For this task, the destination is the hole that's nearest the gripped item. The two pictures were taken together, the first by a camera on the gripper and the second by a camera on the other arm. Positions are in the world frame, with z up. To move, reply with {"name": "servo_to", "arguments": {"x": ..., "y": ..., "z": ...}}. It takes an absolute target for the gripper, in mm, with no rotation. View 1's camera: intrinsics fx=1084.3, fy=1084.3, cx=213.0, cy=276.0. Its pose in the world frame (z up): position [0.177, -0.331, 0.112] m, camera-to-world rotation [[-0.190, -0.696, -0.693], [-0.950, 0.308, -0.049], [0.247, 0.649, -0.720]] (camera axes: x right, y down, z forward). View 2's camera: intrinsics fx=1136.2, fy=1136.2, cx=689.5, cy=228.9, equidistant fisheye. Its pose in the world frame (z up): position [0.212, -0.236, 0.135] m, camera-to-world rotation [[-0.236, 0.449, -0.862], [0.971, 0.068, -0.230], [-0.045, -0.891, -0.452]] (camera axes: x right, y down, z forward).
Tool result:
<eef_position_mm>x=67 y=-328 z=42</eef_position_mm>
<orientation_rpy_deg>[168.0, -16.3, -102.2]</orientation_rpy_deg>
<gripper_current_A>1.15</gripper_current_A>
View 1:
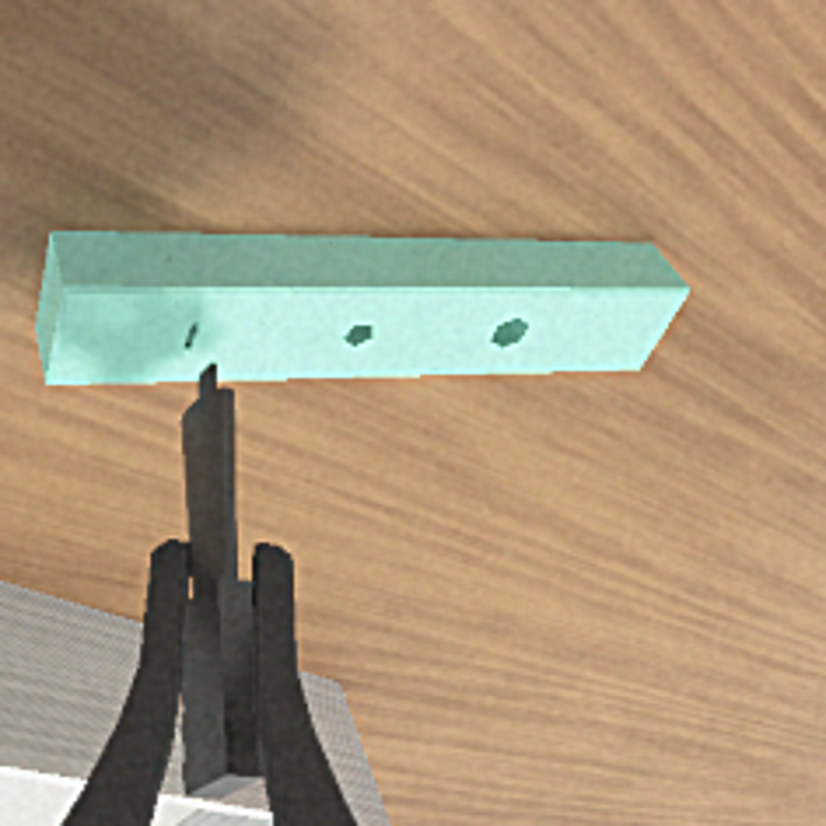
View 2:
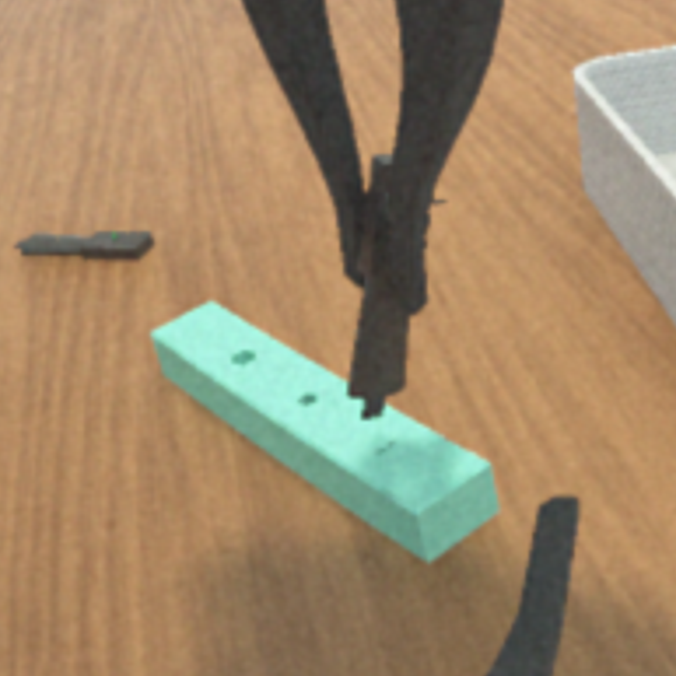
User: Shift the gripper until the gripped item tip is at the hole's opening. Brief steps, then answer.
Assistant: Now at x=67 y=-328 z=42
Move by x=-1 y=0 z=-7
x: 67 - 1 = 66
y: -328 + 0 = -328
z: 42 - 7 = 35
So: {"name": "servo_to", "arguments": {"x": 66, "y": -328, "z": 35}}
